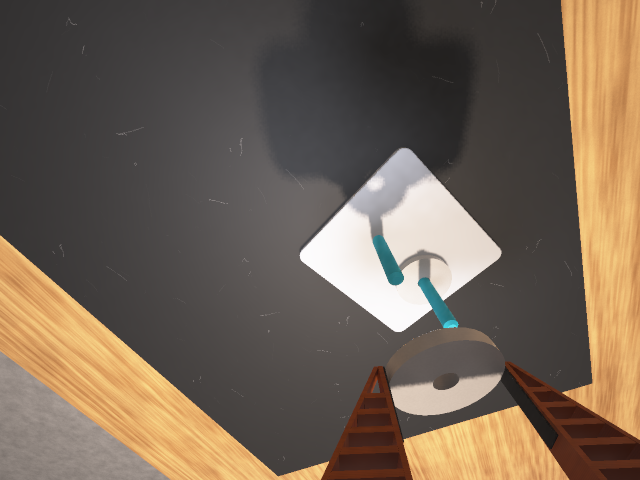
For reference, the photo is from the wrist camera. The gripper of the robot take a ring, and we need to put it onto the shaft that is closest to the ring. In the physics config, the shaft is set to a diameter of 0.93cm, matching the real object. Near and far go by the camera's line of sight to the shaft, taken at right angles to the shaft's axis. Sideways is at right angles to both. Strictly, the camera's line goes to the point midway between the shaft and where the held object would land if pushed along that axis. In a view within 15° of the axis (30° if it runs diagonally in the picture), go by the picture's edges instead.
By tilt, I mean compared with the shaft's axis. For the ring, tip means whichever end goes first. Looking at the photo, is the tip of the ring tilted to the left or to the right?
To the left.
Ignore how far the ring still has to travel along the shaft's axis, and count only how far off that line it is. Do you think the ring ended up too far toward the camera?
No
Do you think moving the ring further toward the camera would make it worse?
No
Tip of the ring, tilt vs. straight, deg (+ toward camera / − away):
5°
